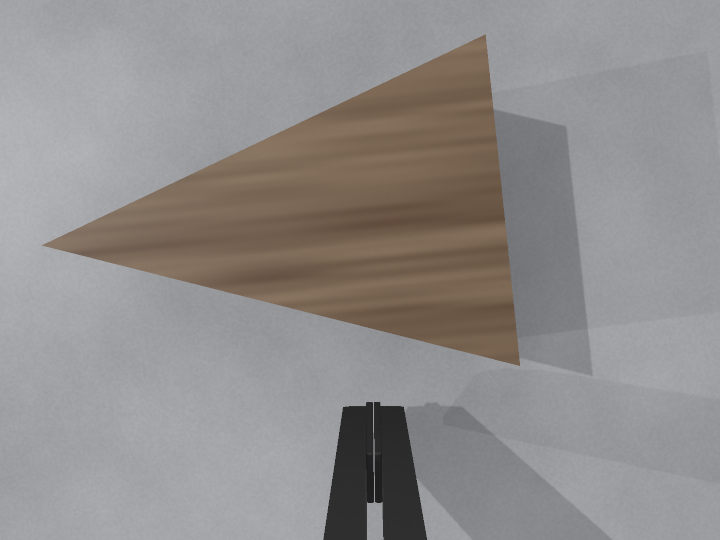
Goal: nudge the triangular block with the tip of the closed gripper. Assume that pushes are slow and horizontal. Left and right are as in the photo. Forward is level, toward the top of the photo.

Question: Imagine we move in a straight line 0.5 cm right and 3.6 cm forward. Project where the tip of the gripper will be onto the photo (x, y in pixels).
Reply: (397, 259)

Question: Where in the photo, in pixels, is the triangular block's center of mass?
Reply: (350, 224)

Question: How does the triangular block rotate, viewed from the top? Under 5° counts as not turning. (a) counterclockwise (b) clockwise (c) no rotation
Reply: a

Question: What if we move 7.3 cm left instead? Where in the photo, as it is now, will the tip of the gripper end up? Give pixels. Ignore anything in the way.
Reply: (43, 423)

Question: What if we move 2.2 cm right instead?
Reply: (474, 425)

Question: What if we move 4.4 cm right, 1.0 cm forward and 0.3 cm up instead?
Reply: (581, 382)

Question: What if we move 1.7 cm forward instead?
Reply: (373, 344)

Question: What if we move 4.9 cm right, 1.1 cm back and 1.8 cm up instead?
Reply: (644, 515)
